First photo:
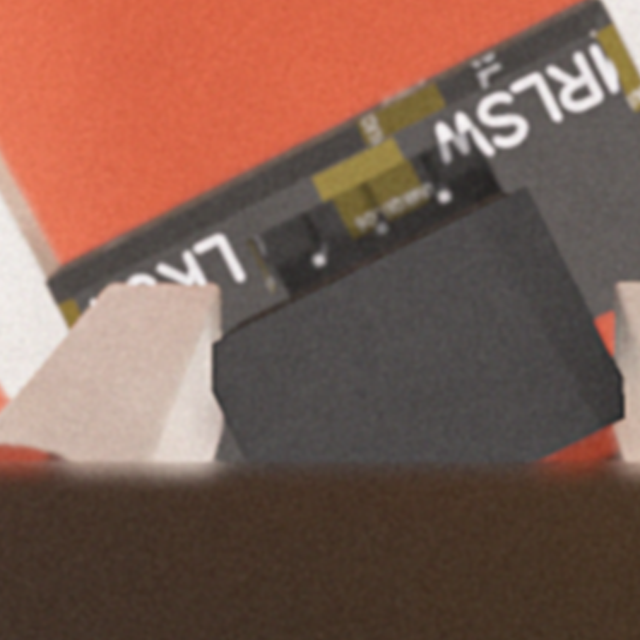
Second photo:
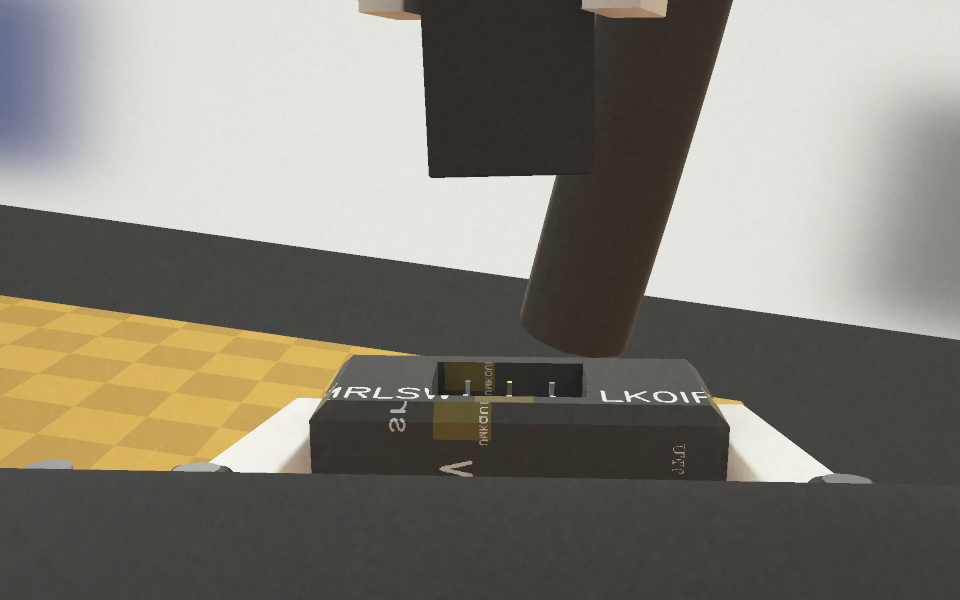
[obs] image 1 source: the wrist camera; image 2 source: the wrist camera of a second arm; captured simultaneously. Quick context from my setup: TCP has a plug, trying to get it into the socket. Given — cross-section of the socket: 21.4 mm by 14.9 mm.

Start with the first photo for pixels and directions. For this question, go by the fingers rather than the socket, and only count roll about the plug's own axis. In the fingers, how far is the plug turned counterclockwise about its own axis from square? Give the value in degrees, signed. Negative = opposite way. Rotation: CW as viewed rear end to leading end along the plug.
26

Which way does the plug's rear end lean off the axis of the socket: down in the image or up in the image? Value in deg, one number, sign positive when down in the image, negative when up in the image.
-5

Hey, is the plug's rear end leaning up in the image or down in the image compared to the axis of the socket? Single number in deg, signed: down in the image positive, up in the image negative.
-5

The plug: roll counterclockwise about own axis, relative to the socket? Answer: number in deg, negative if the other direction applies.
0

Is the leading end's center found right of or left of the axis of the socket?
Right

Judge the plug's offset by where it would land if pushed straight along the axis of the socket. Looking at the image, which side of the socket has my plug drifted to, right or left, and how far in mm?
Right, 1.0 mm

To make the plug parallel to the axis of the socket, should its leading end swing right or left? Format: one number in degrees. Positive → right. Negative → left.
-1

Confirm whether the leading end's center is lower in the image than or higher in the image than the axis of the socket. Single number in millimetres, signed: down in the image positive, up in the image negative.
2.1

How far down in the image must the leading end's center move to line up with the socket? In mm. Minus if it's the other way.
-2.1
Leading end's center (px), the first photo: (415, 346)
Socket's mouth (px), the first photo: (397, 261)
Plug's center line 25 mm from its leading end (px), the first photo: (415, 378)
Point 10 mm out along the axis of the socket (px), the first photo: (398, 278)
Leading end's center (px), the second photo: (511, 165)
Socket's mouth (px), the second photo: (509, 378)
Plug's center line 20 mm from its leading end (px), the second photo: (508, 10)
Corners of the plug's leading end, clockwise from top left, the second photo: (438, 158), (586, 154), (593, 174), (428, 178)
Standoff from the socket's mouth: 29.3 mm
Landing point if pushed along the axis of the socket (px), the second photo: (510, 373)
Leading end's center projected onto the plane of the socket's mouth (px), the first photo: (410, 286)
